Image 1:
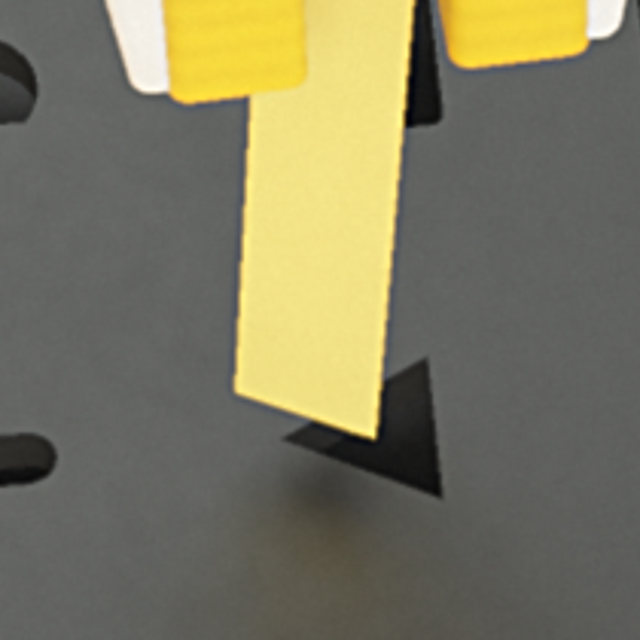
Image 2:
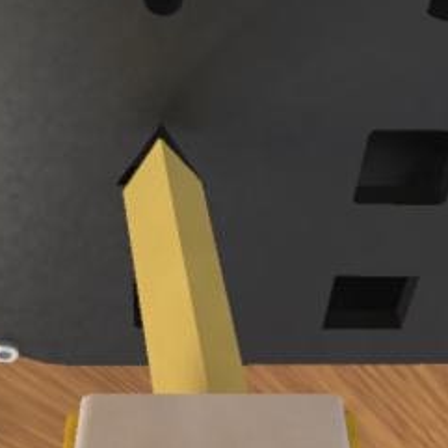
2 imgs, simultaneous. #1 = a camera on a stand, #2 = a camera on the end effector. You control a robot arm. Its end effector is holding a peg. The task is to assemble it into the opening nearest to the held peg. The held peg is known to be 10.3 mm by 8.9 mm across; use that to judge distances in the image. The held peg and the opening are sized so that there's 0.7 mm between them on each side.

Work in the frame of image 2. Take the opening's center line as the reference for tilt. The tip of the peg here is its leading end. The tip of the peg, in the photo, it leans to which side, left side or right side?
left
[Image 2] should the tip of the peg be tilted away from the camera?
yes
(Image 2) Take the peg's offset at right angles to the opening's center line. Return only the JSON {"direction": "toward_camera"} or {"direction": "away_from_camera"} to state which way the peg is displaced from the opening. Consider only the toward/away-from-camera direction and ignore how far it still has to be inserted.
{"direction": "toward_camera"}
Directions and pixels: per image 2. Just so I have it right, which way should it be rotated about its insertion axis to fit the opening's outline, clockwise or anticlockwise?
Clockwise
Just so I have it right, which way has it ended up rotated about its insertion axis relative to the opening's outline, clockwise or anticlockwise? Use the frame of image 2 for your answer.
Anticlockwise
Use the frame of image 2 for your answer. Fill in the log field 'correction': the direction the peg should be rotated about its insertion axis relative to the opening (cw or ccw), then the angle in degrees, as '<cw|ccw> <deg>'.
cw 3.2
